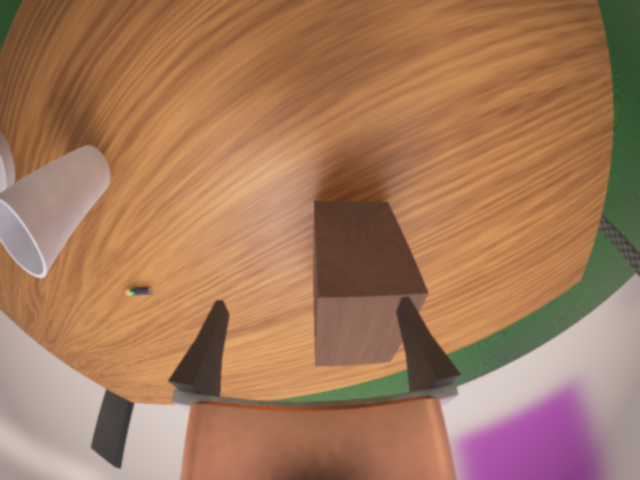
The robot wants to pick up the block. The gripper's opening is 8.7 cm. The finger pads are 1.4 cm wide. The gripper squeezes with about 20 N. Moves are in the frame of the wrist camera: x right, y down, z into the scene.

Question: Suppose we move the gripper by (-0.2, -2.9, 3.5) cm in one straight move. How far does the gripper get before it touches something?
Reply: About 0.7 cm
